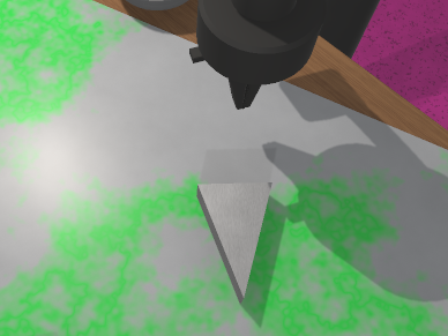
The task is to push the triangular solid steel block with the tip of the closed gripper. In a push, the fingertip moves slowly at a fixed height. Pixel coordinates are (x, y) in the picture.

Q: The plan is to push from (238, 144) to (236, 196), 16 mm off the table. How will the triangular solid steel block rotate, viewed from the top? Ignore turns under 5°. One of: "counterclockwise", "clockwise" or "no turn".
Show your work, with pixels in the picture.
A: In the picture, it goes mostly down.
The center of mass is at (236, 224).
The push's line passes through the center of mass.
Pushing down, through the center of mass, slides it with almost no turn.
Answer: no turn
